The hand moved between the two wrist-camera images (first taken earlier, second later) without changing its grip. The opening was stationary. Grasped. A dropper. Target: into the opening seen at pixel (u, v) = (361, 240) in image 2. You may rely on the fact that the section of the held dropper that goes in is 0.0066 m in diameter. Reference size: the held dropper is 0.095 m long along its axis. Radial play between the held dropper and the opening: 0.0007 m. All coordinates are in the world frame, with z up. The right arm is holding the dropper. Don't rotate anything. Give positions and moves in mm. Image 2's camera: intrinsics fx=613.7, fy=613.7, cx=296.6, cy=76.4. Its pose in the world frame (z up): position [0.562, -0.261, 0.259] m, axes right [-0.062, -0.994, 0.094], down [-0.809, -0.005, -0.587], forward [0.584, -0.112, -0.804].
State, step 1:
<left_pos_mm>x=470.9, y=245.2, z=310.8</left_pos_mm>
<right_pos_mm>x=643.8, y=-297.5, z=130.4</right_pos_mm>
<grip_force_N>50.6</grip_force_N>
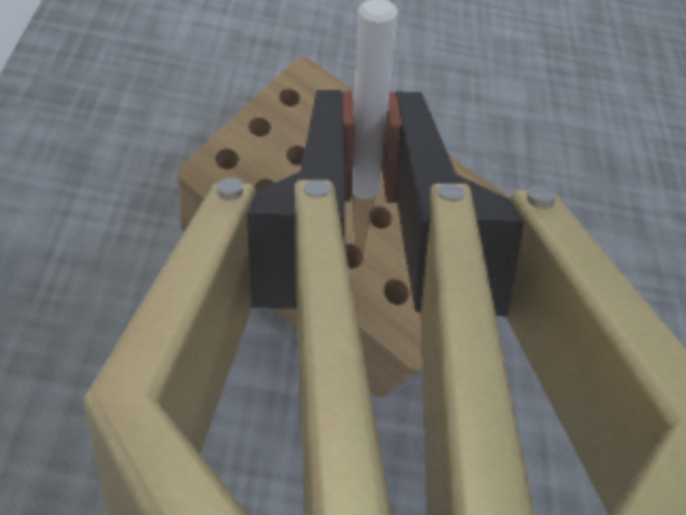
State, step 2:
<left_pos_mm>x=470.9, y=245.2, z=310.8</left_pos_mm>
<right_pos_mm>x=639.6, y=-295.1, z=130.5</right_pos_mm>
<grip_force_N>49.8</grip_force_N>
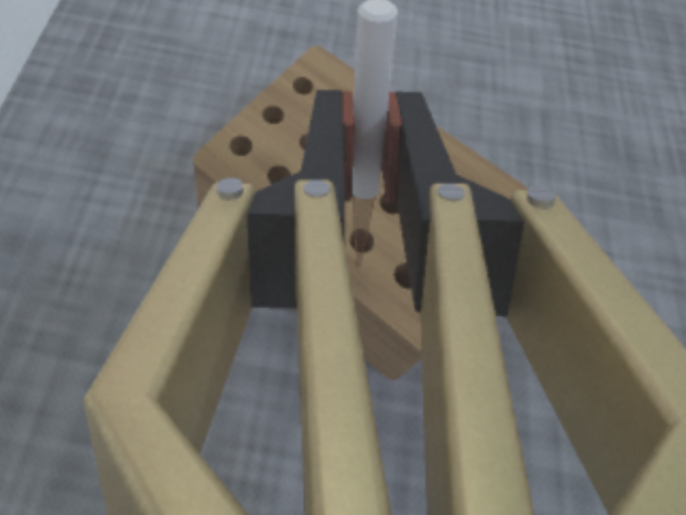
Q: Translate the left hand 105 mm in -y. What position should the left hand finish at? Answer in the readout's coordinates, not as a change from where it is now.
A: x=470.9, y=140.2, z=310.8

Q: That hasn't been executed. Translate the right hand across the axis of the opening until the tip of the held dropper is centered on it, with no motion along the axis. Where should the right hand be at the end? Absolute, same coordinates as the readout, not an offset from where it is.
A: x=647.5, y=-297.2, z=130.5
